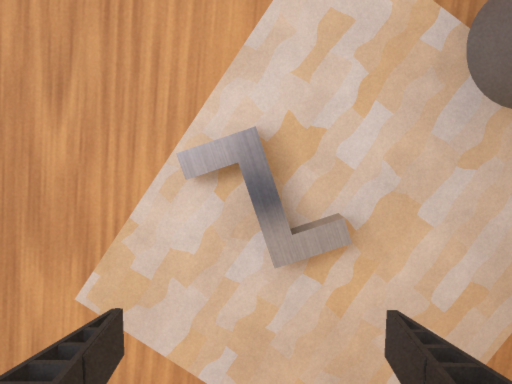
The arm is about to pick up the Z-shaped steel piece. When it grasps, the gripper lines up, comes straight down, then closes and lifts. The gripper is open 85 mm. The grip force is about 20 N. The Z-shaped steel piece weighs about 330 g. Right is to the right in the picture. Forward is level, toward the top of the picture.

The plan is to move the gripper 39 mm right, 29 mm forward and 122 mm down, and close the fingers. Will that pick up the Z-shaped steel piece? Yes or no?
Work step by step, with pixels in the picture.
Open fingertips: (249, 193) and (387, 194)
Their height above the table: 11 mm
Way in: a finger hits the Z-shaped steel piece at (249, 194).
Answer: No

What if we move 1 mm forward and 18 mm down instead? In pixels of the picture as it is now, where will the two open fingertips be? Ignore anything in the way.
(139, 307) and (370, 308)

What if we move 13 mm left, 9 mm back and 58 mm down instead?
(136, 291) and (317, 292)

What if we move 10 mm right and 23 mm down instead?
(169, 303) and (392, 304)

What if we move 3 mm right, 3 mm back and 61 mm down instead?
(172, 277) and (351, 278)

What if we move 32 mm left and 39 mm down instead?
(77, 287) and (279, 288)

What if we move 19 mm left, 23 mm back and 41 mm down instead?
(111, 337) and (308, 338)
